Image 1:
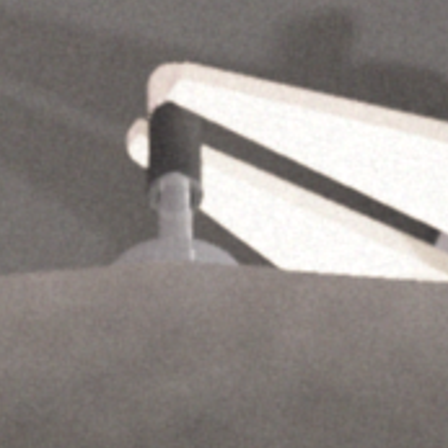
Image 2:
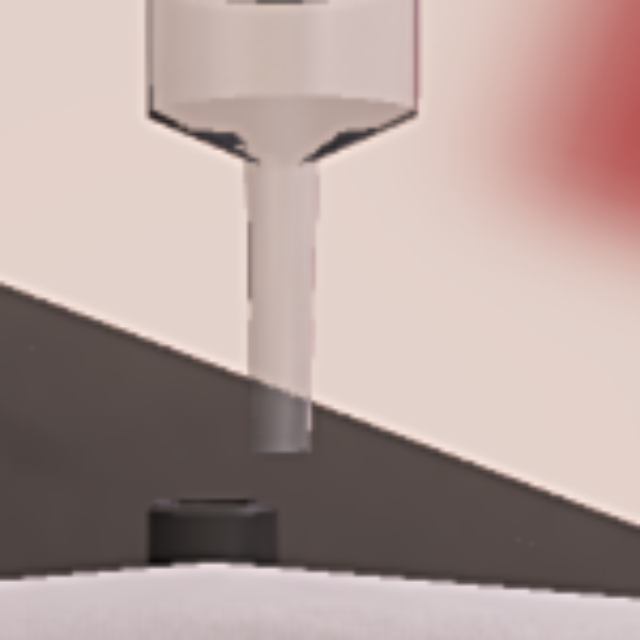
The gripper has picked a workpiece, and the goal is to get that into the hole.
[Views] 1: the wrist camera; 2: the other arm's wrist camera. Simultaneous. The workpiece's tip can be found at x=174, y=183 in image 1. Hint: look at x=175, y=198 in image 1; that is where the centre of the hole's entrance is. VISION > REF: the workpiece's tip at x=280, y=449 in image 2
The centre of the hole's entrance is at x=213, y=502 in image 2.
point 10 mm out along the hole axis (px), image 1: x=175, y=240
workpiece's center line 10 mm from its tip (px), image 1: x=174, y=226
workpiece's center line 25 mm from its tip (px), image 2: x=282, y=87
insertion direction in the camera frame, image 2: [0.00, 1.00, 0.09]
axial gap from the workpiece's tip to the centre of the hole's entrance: 0.3 cm
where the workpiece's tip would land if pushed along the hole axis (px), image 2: x=280, y=498
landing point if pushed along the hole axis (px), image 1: x=174, y=169
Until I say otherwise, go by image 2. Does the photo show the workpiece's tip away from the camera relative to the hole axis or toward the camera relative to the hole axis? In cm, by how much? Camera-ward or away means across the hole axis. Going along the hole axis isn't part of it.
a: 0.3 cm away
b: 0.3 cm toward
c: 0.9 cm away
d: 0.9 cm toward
a
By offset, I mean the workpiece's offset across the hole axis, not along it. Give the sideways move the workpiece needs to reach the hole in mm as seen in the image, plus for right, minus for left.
-5 mm
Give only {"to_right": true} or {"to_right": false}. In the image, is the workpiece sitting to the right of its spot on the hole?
{"to_right": true}
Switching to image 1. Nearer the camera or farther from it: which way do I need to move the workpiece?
Farther from it.
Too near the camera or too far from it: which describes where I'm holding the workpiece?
Too near the camera.
